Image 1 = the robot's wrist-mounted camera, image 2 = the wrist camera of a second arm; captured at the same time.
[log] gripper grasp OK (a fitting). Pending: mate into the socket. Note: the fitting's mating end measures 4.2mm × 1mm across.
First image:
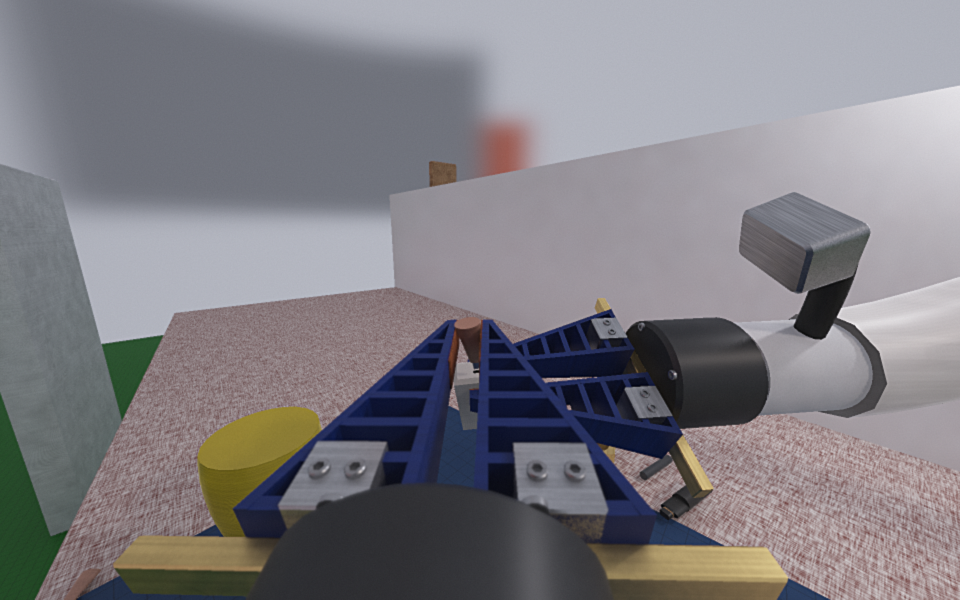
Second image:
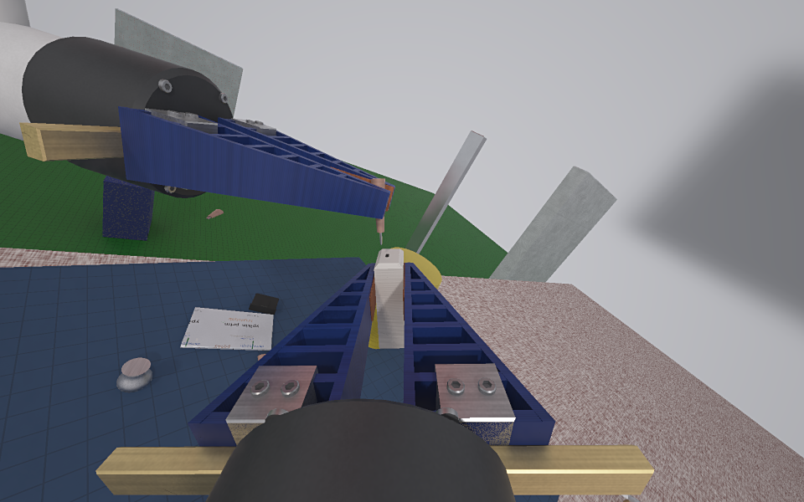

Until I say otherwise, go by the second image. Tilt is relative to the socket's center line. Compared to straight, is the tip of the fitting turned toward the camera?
Yes
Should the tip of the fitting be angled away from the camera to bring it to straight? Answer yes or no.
yes
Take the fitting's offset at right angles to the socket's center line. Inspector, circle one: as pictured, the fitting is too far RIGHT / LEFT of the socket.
Left
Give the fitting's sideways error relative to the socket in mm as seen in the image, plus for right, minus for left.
-2.9 mm
